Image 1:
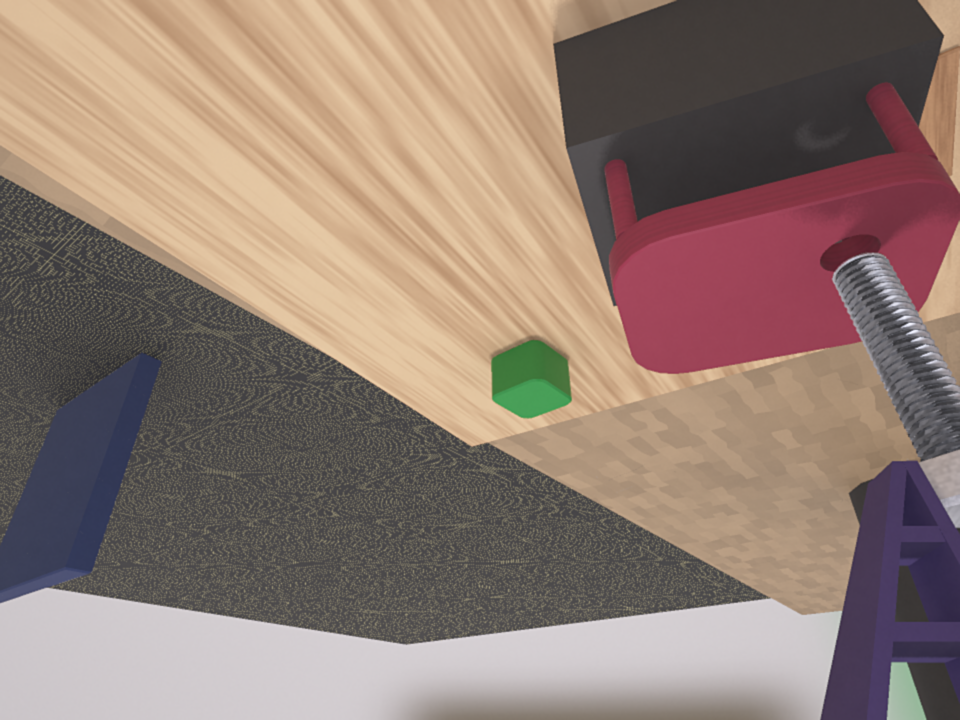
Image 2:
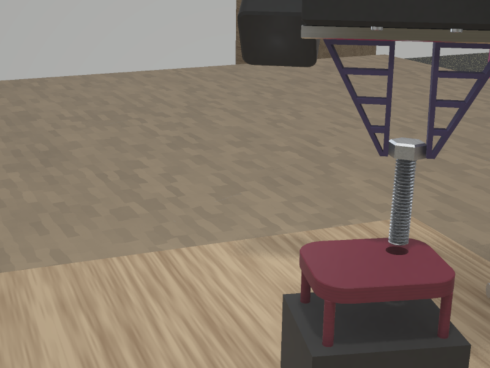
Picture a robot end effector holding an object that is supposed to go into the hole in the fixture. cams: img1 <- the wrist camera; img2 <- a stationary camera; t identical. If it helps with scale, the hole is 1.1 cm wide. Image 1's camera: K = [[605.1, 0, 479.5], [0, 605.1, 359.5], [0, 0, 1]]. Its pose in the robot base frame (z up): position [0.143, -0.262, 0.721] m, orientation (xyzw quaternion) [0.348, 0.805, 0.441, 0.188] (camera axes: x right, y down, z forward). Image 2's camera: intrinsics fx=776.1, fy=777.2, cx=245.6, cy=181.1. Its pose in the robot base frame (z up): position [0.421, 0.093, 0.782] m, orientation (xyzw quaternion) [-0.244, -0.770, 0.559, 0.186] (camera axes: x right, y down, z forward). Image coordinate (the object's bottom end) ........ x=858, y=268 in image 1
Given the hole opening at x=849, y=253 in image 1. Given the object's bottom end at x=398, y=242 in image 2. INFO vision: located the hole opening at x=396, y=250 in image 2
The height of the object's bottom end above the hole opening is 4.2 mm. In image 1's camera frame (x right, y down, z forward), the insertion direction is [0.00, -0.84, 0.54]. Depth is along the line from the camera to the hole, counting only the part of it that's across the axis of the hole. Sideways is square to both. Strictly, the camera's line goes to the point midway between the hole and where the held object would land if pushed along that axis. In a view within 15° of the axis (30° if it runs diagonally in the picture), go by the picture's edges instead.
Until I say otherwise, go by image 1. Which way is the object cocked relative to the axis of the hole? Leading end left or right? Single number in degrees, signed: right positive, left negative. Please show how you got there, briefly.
Leading end at x=858, y=268
30 mm back along its center line: x=926, y=398
If it were straight, that would be at x=919, y=402
The difference has a component of 8.6 px right
At about 7.07 px/mm, that's 8.6 / 7.07 = 1.2 mm
Its back end leans asin(1.2 / 30) = 2° that way, so its leading end points left
Final answer: -2
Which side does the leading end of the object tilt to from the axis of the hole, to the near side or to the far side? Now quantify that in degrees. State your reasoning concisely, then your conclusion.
If it were straight, the object would be seen about 56° from end-on
It's seen about 55° from end-on
Its back end leans 56 - 55 = 1° to the near side, so its leading end points to the far side
Final answer: far side, 1°
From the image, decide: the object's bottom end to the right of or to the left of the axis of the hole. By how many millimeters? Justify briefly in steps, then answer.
Leading end at x=858, y=268, hole at x=849, y=253
Gap along the axis ≈ 4.2 mm
Pushed straight in, it lands at x=851, y=253
Its miss has a component of 2.3 px right
Scale that way ≈ 5.87 px/mm
Offset = 2.3 / 5.87 = 0.4 mm
Final answer: right, 0.4 mm
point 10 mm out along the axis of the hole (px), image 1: x=867, y=292
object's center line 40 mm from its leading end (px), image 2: x=406, y=161
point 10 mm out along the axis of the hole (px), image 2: x=398, y=231
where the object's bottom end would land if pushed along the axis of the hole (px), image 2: x=397, y=250
